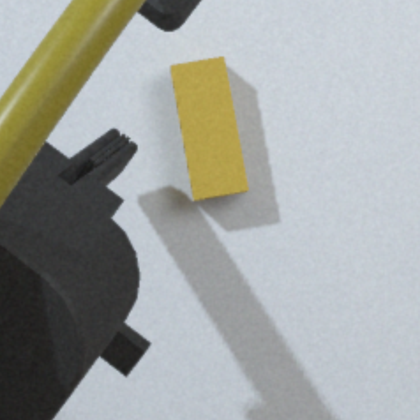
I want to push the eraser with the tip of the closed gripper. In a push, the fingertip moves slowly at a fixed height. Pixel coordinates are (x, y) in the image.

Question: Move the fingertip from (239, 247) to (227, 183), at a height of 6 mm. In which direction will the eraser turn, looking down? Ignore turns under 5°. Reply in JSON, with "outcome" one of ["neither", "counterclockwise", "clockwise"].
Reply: {"outcome": "neither"}
